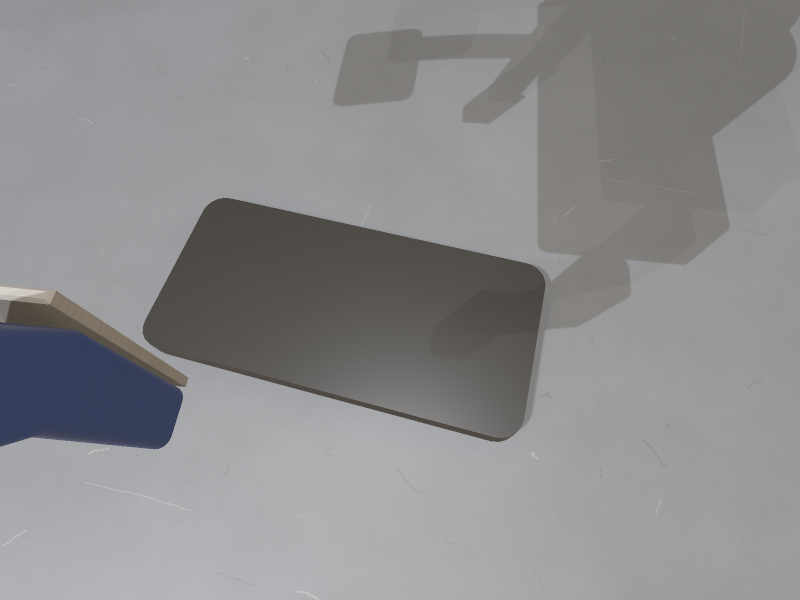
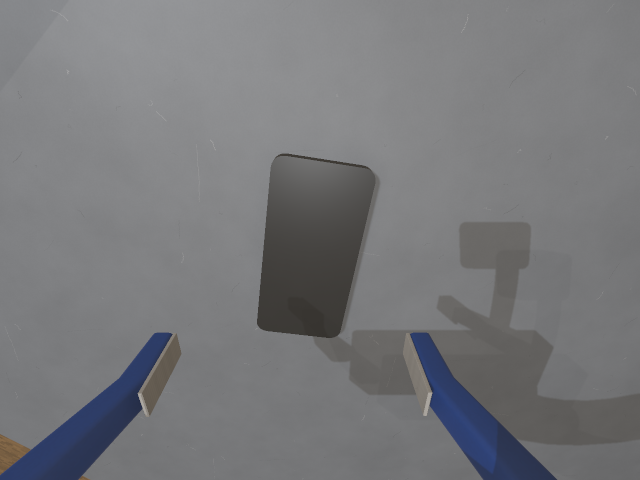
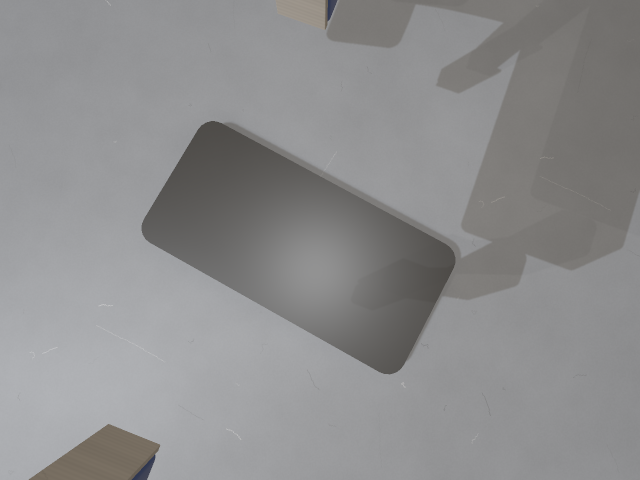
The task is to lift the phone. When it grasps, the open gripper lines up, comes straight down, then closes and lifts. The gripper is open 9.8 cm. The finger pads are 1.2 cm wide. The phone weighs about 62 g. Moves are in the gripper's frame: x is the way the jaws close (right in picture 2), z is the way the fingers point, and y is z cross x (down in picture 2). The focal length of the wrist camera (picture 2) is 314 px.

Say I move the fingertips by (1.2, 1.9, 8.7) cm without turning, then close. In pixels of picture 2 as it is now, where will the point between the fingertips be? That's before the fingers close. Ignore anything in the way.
(318, 275)

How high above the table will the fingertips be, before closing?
1.3 cm

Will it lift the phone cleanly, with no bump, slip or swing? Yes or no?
No

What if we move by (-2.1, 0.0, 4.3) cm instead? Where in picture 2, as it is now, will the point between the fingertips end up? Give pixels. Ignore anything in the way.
(259, 287)

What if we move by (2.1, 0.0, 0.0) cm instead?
(341, 343)

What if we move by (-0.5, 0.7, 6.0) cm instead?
(290, 281)

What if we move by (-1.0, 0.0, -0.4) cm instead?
(267, 350)
